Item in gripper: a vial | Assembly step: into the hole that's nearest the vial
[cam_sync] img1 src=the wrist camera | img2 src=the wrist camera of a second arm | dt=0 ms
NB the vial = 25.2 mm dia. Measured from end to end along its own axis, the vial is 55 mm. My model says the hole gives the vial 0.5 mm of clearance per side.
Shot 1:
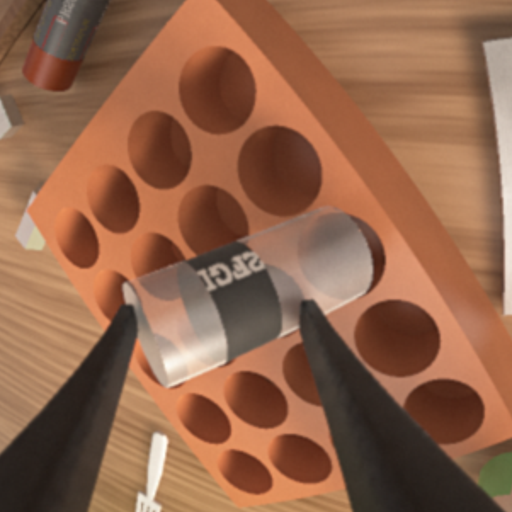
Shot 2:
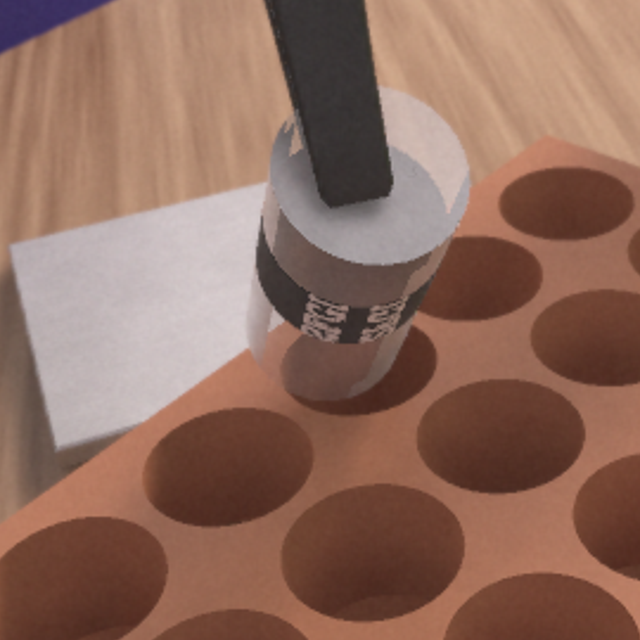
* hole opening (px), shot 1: [340, 257]
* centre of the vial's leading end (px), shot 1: [342, 250]
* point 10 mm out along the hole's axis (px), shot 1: [329, 271]
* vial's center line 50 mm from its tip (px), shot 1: [166, 327]
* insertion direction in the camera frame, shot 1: [0.58, -0.26, 0.78]
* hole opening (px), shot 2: [358, 363]
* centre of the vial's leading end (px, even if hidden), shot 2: [323, 329]
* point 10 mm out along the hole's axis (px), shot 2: [352, 315]
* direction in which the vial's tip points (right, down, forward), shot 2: [-0.21, 0.34, 0.92]
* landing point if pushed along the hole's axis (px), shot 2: [328, 359]
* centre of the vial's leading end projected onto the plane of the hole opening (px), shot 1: [349, 242]

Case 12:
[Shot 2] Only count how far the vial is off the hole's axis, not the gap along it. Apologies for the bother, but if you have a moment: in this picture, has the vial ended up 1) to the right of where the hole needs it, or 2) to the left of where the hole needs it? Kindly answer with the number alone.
2

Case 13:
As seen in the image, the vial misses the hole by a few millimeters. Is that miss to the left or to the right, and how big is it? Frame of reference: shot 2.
To the left, 4.9 mm

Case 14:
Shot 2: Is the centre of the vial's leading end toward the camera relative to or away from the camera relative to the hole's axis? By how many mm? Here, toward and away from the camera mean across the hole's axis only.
away, 2.0 mm

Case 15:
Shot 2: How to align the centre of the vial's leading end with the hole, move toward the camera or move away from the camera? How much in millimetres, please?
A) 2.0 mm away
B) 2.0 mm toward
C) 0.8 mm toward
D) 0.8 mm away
B

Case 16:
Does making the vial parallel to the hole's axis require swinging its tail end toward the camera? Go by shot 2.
no

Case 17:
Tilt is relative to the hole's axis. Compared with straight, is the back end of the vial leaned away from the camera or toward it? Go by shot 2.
Toward the camera

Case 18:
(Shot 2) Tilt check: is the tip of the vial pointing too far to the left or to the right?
left

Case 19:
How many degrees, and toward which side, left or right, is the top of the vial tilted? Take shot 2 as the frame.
10 degrees, right
